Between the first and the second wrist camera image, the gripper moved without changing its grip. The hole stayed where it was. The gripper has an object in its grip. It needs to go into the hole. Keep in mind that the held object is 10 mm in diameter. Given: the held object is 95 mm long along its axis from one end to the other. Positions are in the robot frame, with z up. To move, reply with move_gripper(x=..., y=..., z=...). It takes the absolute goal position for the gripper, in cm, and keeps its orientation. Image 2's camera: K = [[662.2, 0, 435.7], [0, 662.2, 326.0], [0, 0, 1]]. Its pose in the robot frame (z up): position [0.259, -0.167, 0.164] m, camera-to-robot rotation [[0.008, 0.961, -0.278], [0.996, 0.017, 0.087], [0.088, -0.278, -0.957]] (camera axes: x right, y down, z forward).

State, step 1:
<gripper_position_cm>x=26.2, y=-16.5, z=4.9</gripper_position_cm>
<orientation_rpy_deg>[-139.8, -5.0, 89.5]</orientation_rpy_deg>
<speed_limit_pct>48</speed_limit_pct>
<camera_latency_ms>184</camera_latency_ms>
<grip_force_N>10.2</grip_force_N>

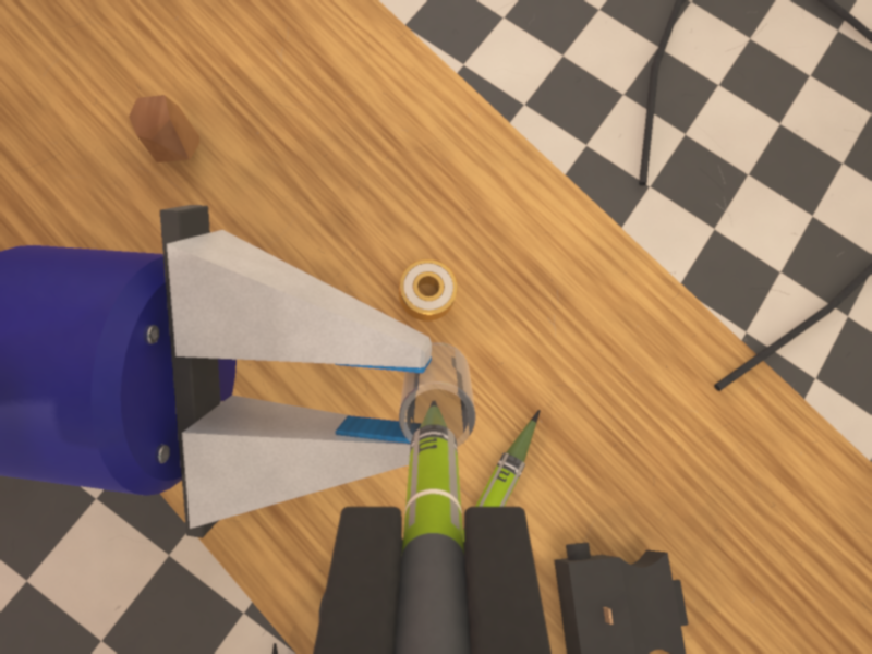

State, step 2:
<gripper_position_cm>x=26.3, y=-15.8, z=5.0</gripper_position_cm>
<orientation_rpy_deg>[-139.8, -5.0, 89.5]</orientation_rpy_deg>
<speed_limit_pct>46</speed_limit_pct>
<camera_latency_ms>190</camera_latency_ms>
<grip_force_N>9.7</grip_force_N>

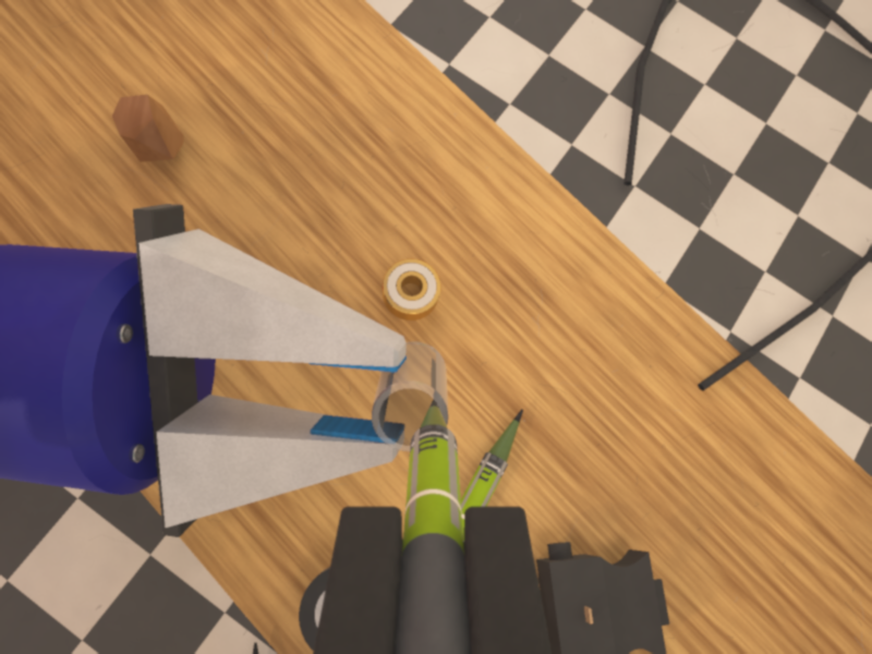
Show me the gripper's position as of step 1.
x=26.2, y=-16.5, z=4.9

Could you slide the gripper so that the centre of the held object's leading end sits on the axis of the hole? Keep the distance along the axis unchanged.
move_gripper(x=26.8, y=-16.4, z=4.7)

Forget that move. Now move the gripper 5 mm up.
move_gripper(x=26.3, y=-15.8, z=5.5)
